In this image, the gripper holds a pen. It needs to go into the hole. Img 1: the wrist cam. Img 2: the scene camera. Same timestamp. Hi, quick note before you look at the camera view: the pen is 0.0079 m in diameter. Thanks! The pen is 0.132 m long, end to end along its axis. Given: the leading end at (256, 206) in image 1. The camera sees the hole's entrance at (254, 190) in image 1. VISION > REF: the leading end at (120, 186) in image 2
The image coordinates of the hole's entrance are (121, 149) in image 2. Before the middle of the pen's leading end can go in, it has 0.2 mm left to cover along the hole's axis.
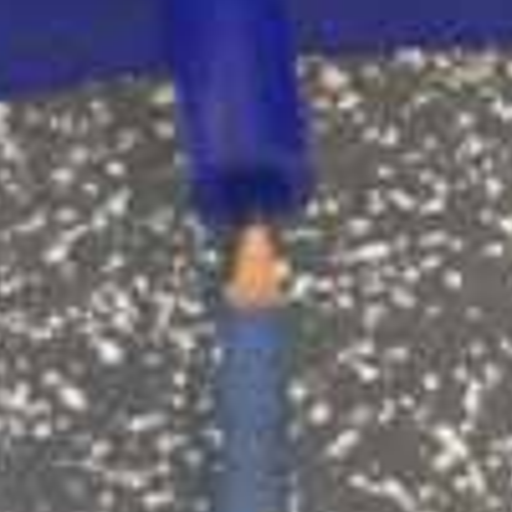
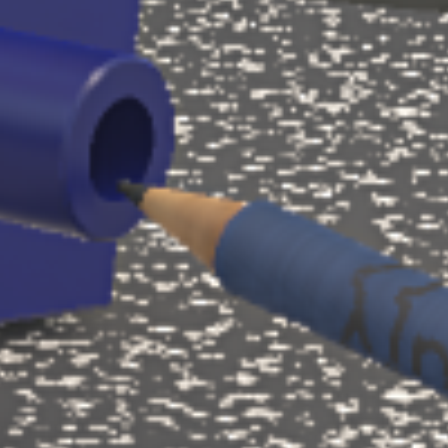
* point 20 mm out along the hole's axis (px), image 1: (277, 332)
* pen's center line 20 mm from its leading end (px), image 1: (256, 358)
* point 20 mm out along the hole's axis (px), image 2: (326, 193)
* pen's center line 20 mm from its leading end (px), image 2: (298, 270)
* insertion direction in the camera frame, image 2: [-0.84, -0.16, 0.53]
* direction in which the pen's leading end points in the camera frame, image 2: [-0.73, -0.31, 0.60]
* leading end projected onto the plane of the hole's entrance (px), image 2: (118, 185)
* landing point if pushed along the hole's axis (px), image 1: (255, 204)
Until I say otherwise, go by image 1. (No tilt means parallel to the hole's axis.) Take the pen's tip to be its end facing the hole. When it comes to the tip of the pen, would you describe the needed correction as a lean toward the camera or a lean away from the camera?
Away
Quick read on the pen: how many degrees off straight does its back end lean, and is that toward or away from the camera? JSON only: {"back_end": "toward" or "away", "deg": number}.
{"back_end": "away", "deg": 8}
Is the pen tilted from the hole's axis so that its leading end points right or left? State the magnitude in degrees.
8° right
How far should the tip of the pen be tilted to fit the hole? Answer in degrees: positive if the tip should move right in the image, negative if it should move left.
-8°
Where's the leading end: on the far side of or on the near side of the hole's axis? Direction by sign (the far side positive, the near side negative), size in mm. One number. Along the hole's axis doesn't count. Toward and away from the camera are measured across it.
3
